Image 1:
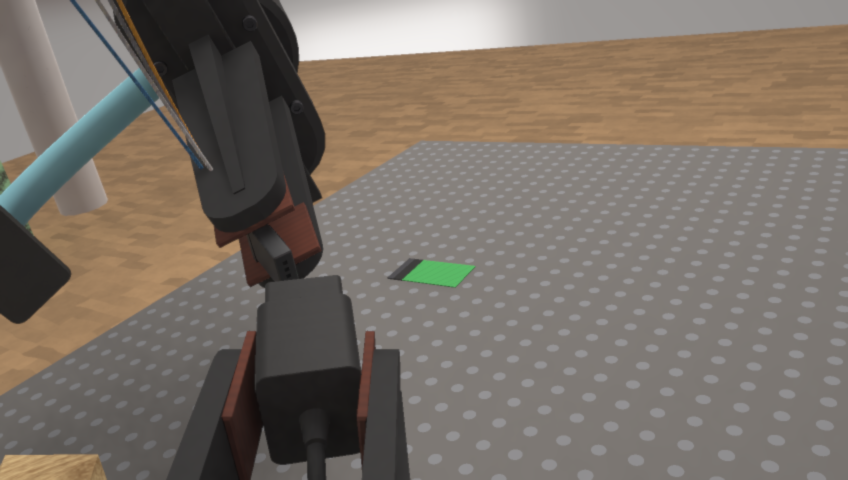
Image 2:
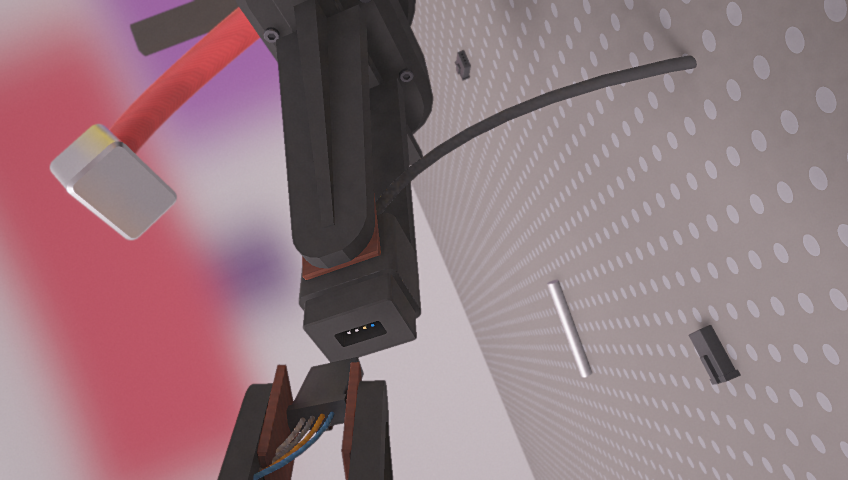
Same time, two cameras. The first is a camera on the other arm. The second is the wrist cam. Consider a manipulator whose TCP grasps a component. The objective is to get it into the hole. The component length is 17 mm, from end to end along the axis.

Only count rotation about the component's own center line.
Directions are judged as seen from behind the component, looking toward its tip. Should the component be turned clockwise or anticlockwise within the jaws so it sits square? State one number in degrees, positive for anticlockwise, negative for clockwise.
-14
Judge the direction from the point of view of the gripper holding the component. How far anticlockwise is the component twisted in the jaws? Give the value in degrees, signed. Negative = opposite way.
14
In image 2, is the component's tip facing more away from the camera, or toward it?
Away
